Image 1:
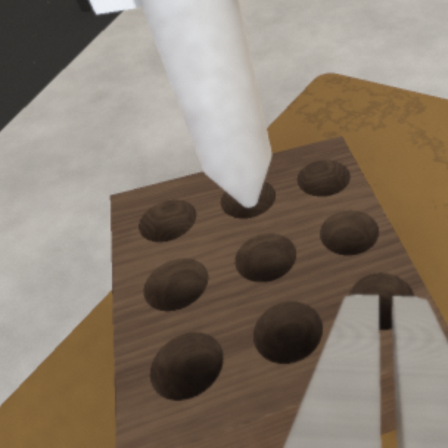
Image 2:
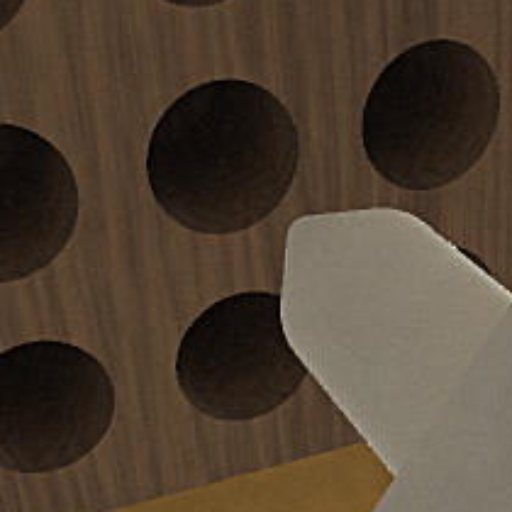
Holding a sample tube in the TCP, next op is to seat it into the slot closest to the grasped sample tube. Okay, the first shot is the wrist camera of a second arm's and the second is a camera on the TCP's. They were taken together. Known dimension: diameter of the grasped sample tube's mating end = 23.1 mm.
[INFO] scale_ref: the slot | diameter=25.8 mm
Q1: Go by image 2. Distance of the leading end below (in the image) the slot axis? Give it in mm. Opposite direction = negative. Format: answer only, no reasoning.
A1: -0.1
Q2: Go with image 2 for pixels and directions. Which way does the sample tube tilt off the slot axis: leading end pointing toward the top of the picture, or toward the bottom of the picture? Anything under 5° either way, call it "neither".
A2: neither
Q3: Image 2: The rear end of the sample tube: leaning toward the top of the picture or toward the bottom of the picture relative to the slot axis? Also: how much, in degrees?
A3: 0°
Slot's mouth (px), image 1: [265, 256]
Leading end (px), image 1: [249, 201]
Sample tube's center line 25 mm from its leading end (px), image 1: [233, 147]
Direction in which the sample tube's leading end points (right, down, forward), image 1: [0.04, 0.65, 0.76]
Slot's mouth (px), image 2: [224, 159]
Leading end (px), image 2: [306, 235]
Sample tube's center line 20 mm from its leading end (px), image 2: [363, 293]
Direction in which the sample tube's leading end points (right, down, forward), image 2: [-0.35, -0.50, 0.79]
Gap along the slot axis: 34.2 mm
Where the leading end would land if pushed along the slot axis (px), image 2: [230, 158]
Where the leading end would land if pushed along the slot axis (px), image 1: [266, 258]
